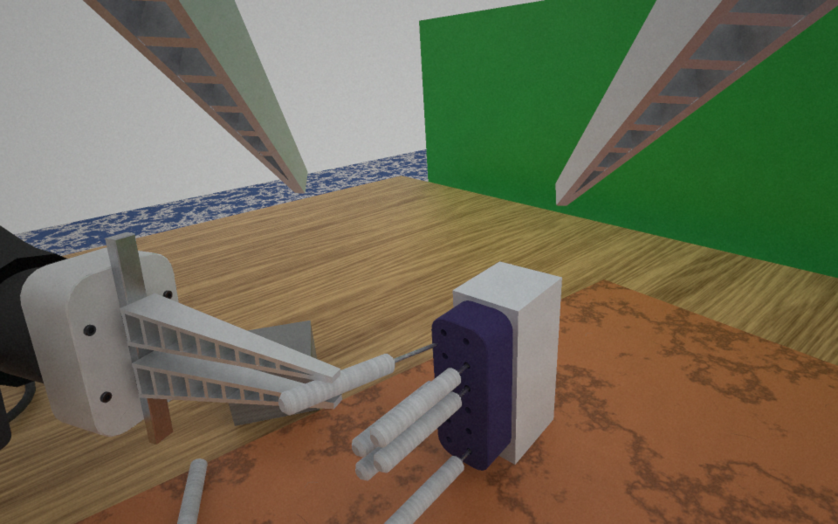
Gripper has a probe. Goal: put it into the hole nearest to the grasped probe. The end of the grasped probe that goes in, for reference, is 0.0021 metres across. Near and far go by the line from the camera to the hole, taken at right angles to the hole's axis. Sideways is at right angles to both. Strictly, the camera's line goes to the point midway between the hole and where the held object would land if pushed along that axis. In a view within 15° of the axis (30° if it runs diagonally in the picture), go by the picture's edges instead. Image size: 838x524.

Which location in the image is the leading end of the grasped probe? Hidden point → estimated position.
[437, 343]

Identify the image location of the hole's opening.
[443, 332]

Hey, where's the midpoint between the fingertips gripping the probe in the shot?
[337, 388]

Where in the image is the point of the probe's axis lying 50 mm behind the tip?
[355, 376]

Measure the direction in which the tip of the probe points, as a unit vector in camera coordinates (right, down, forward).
[0.73, -0.17, 0.66]

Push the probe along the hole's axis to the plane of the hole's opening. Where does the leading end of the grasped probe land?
[444, 338]

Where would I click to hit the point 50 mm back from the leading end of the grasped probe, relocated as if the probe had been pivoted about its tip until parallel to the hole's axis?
[364, 395]

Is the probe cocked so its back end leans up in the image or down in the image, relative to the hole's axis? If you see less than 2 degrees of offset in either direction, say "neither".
Up

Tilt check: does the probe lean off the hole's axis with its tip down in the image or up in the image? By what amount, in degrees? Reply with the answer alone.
Down, 10 degrees

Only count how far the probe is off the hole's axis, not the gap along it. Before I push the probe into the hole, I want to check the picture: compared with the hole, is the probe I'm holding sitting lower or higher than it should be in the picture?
lower

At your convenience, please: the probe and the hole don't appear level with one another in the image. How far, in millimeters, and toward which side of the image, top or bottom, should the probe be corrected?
Toward the top, 2.7 mm
